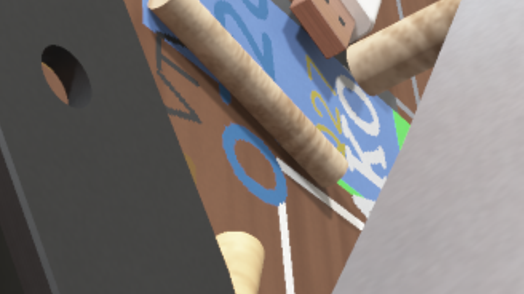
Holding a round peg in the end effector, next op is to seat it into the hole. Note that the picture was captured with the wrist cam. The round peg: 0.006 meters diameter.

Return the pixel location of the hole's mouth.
x=66, y=76
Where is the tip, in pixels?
x=362, y=70
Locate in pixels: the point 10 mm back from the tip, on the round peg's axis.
x=442, y=30
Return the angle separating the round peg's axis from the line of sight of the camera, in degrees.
68°
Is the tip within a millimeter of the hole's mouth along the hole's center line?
no
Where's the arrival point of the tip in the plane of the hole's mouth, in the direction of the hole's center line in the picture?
x=186, y=165
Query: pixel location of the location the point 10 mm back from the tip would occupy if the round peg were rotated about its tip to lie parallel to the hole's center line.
x=442, y=27
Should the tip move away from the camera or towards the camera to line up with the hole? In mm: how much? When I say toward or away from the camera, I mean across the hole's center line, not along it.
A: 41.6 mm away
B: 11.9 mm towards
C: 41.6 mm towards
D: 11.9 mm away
B
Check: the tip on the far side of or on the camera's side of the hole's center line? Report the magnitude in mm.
far side, 11.9 mm
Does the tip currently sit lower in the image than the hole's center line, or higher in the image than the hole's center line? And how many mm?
lower, 14.2 mm
